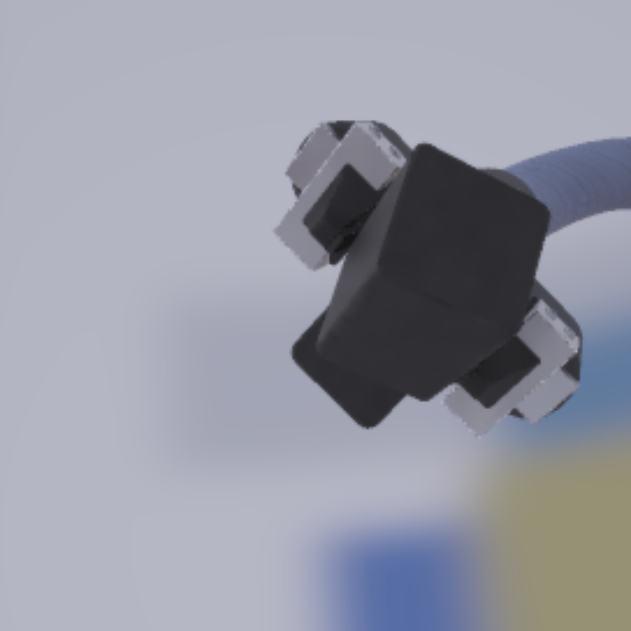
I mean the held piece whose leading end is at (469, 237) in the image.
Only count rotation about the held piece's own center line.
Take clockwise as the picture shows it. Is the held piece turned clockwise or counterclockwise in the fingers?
counterclockwise
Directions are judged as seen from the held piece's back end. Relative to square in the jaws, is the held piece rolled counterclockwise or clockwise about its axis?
clockwise
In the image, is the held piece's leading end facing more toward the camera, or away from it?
toward
